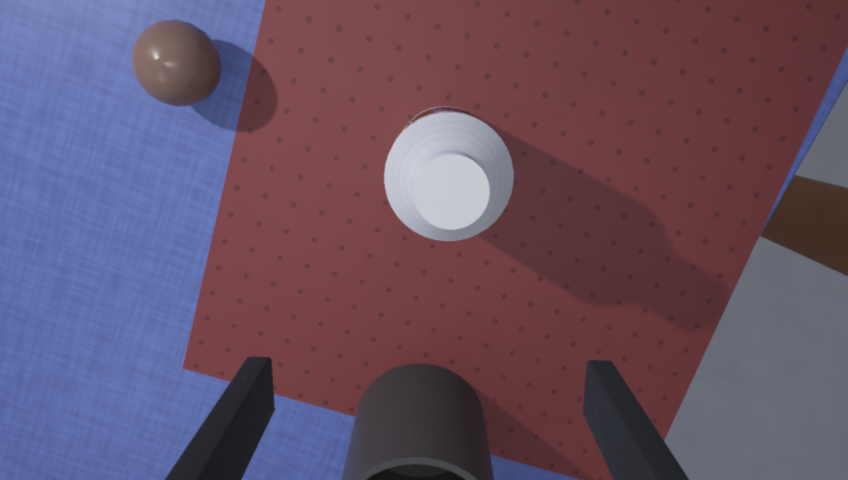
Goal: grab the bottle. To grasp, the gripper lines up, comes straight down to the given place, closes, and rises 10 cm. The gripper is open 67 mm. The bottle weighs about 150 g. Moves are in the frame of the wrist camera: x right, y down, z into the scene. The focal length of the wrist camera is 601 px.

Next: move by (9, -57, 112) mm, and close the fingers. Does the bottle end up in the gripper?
Yes.
